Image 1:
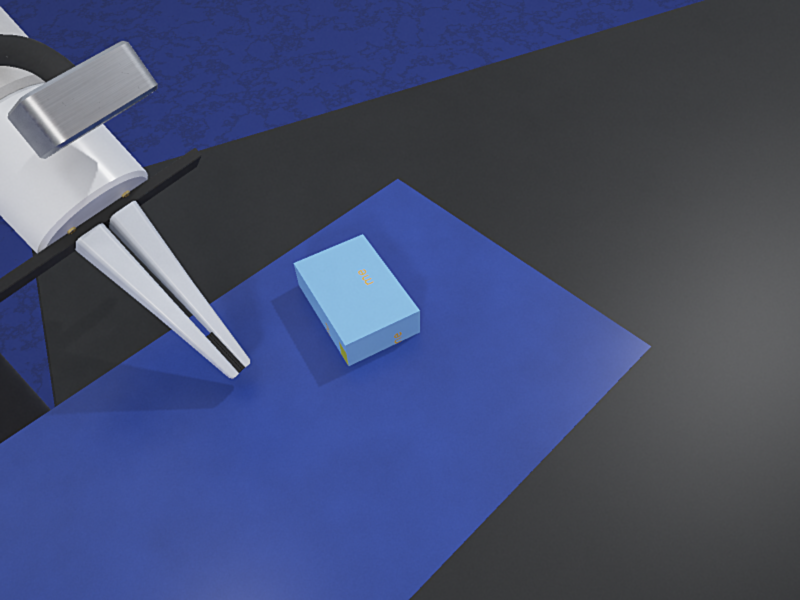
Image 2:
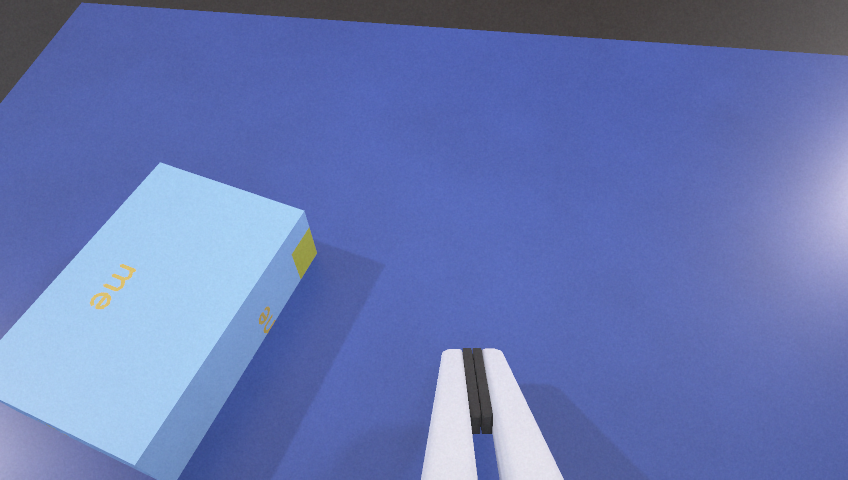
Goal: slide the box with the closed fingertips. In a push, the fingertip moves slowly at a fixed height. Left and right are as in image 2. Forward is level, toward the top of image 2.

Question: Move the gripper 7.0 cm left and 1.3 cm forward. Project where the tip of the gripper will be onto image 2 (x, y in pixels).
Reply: (199, 310)

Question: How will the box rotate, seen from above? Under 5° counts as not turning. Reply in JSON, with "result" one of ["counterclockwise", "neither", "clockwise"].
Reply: {"result": "neither"}
